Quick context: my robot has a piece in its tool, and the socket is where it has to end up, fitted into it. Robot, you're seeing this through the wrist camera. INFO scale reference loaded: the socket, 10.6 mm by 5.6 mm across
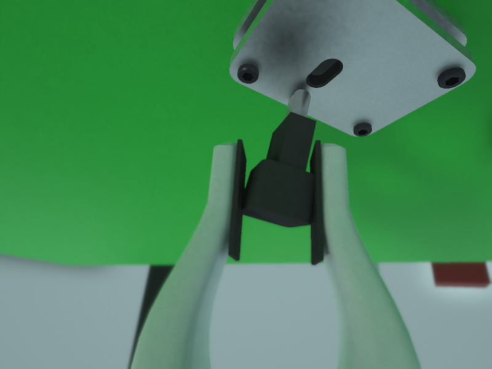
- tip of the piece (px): x=299, y=97
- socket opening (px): x=323, y=74
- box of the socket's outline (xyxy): [308, 60, 340, 86]
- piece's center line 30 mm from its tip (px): x=278, y=187
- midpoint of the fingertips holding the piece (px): x=278, y=150
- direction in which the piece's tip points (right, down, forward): [0.25, -0.94, 0.25]
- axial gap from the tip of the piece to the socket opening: 1.0 mm
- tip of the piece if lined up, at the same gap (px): x=324, y=76
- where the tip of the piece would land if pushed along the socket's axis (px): x=299, y=94
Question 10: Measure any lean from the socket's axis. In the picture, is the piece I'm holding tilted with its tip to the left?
No
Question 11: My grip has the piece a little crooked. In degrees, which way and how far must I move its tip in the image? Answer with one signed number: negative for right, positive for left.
11°
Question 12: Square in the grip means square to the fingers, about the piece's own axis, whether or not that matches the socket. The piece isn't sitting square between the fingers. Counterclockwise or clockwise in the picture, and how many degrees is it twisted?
Clockwise, 19°
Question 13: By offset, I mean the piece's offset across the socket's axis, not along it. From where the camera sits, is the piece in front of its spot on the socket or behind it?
behind
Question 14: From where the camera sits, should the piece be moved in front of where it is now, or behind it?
in front
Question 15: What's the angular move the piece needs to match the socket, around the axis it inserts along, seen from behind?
14 degrees clockwise
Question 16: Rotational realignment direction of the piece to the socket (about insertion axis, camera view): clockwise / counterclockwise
clockwise
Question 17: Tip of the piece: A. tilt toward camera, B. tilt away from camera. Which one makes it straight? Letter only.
B
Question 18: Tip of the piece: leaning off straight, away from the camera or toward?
Toward
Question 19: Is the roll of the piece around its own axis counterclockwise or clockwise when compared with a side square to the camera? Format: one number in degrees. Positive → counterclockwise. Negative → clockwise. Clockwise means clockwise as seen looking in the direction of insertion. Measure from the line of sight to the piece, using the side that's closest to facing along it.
-16
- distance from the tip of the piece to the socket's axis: 10.4 mm
